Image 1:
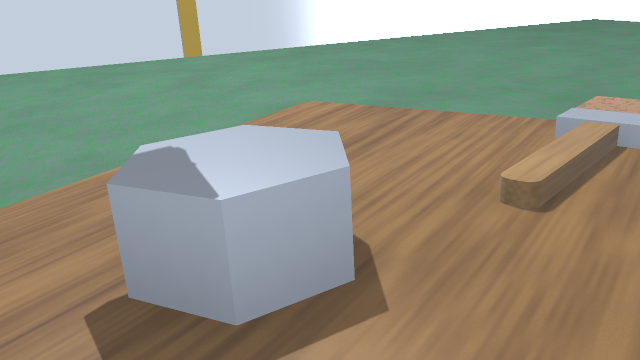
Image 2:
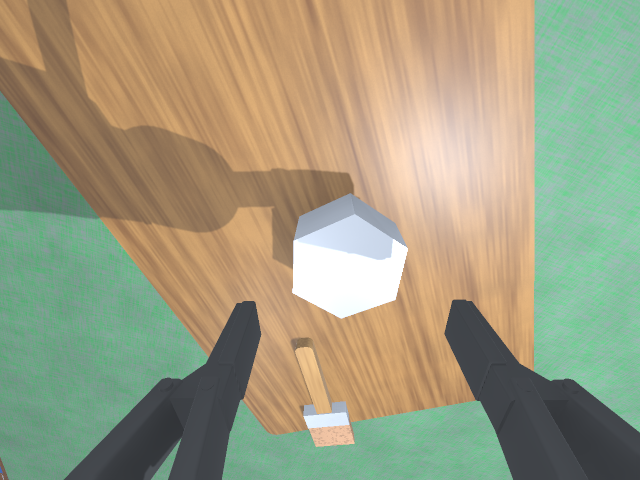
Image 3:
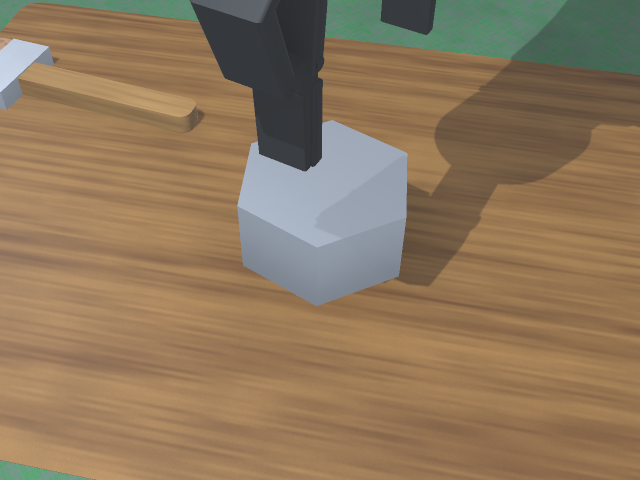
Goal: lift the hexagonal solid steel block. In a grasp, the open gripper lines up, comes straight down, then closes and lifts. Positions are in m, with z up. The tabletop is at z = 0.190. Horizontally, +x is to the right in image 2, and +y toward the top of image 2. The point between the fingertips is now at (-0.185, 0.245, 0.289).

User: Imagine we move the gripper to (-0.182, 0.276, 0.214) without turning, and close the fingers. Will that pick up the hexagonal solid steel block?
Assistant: No.

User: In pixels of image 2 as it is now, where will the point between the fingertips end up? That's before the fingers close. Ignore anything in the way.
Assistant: (349, 206)

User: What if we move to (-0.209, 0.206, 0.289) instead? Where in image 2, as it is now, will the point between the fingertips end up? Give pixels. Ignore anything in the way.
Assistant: (306, 367)

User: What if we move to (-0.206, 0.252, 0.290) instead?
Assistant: (310, 307)
